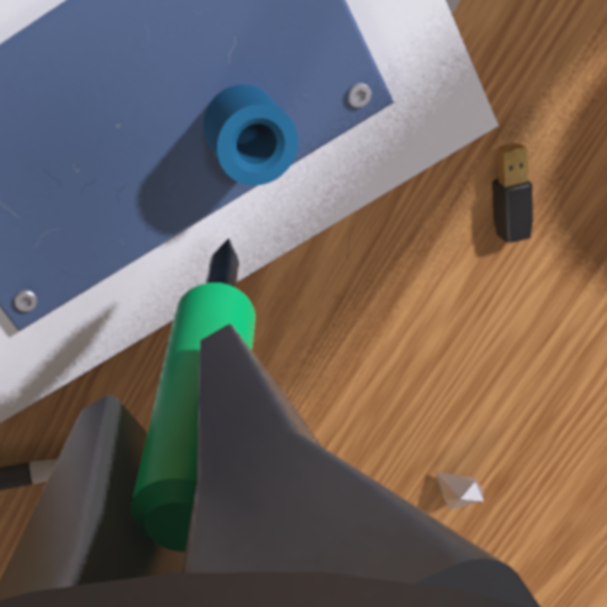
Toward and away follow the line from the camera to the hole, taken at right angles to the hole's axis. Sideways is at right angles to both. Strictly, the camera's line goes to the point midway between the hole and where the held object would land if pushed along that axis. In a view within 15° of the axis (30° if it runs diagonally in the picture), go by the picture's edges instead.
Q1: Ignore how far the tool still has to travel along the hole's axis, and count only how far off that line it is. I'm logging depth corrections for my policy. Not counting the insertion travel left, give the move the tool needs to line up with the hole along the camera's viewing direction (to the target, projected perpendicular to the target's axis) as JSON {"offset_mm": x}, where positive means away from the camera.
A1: {"offset_mm": -10}

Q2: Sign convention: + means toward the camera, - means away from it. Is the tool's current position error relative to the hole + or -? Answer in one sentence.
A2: The error is -.

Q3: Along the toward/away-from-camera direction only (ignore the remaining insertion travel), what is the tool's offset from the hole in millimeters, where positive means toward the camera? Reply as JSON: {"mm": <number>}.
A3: {"mm": -10}

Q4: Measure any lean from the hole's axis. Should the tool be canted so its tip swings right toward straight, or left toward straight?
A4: Left

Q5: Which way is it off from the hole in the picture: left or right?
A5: Left

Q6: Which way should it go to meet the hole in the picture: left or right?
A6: Right

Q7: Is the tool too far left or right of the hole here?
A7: left
